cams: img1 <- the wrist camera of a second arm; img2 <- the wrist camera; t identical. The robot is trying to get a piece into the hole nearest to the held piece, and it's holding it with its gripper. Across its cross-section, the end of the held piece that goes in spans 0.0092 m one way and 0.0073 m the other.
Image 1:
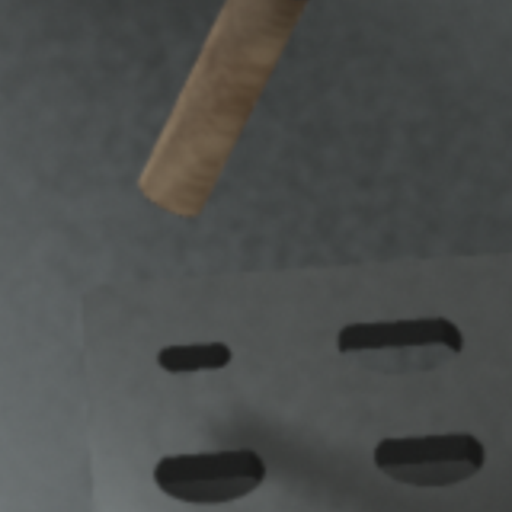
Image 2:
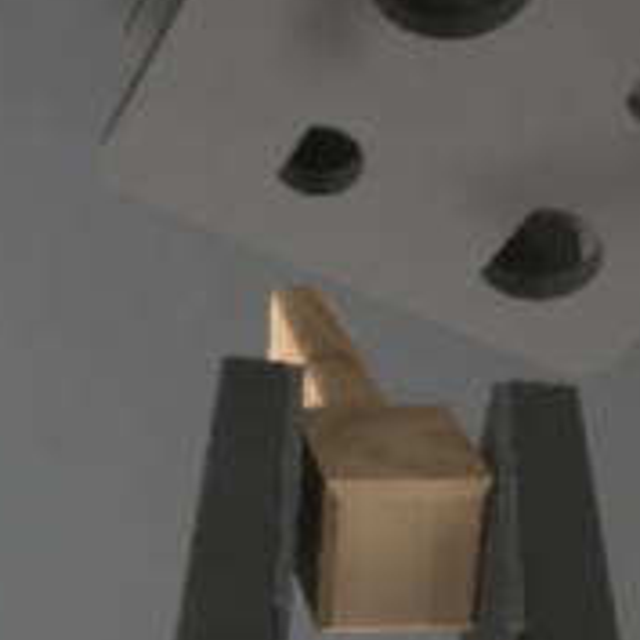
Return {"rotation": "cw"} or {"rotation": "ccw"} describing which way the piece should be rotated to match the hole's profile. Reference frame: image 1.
{"rotation": "cw"}
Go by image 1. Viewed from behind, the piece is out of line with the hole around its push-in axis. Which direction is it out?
Counterclockwise
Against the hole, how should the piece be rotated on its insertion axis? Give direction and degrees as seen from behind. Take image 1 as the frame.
Clockwise 23°
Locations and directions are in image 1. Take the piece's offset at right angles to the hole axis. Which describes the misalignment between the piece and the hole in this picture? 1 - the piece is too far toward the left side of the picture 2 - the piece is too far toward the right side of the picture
1
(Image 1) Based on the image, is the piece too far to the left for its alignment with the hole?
Yes
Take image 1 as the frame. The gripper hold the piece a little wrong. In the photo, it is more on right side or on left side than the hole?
Left side
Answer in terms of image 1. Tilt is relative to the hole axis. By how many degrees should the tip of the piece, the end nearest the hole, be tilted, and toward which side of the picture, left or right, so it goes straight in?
28° to the right
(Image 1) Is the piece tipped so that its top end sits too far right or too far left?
right
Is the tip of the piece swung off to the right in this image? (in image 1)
No.
